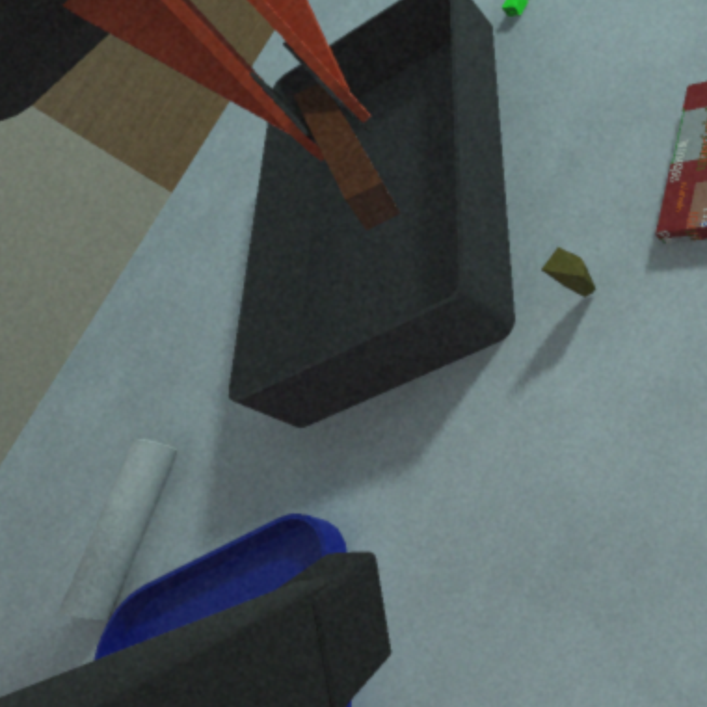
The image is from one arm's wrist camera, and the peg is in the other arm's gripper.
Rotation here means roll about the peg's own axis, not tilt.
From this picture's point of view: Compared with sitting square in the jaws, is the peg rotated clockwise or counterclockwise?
Clockwise
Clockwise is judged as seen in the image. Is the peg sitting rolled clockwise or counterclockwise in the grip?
Clockwise
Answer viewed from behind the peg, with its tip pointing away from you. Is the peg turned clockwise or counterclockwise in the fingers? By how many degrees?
Counterclockwise, 15 deg
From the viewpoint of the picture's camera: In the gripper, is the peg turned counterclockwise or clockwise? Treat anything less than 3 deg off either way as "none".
Clockwise
